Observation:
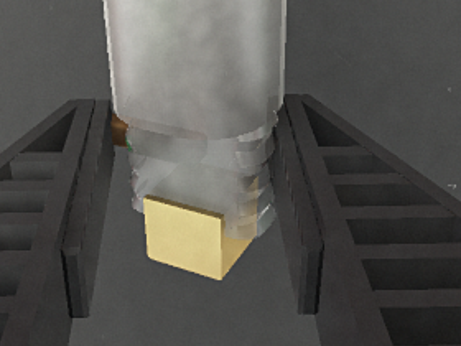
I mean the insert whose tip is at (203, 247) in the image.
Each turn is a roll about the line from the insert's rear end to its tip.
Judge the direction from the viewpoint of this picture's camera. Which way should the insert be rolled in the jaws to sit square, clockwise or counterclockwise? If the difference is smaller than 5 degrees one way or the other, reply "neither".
Counterclockwise
